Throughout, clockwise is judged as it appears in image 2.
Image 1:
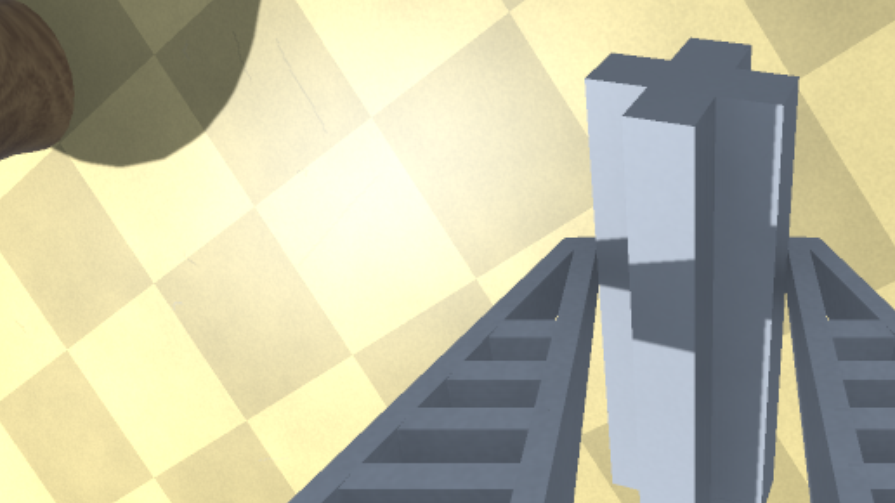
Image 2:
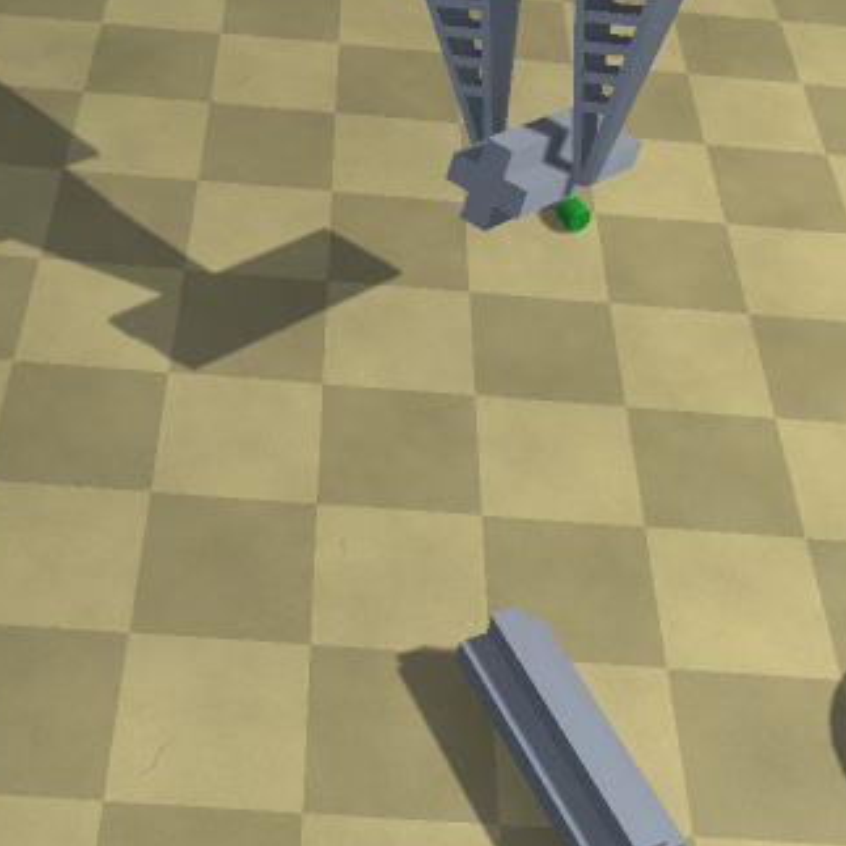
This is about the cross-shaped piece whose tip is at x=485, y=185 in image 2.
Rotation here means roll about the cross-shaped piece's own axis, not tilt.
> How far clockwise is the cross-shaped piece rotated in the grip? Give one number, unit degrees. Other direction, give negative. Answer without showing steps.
17.9
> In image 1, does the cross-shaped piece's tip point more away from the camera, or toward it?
Toward
